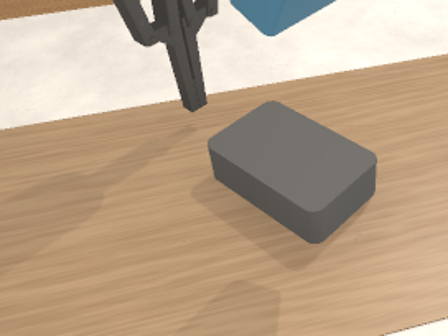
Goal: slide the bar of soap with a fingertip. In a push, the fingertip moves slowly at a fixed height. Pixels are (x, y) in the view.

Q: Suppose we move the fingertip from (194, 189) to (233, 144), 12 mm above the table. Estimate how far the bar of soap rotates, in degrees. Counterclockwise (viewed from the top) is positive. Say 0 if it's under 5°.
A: -24
